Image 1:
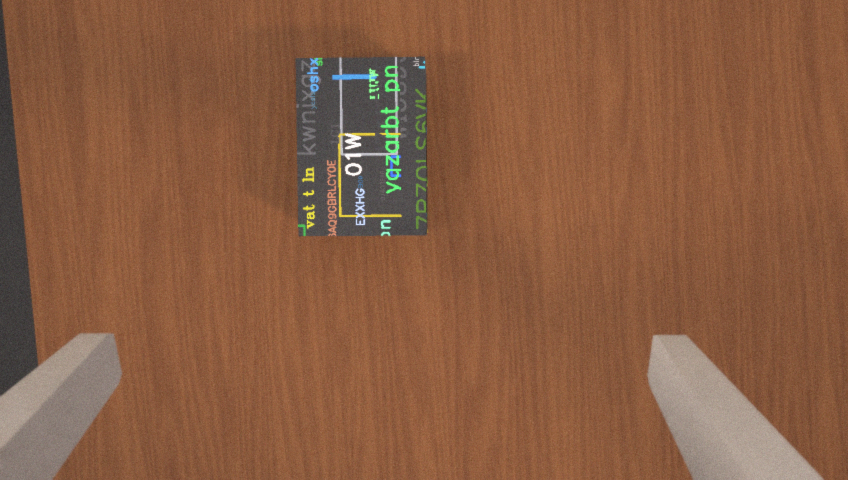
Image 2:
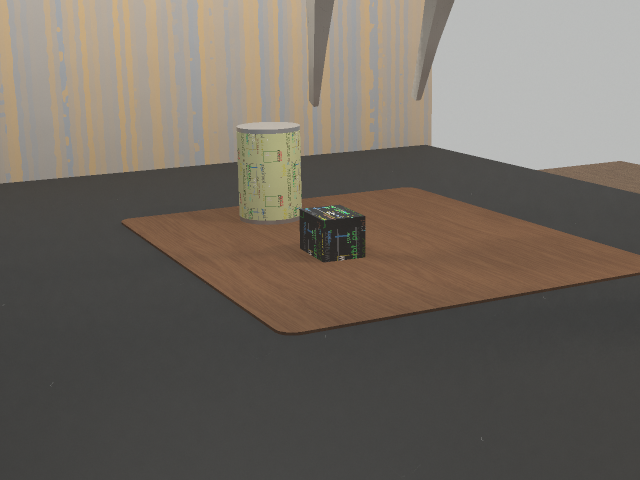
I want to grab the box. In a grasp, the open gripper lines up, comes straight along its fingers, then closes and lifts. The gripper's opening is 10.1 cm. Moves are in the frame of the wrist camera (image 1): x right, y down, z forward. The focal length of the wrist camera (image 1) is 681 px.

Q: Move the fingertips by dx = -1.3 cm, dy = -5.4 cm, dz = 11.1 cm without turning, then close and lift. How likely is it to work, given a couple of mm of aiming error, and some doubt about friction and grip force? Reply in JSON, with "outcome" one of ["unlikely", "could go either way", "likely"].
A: {"outcome": "could go either way"}
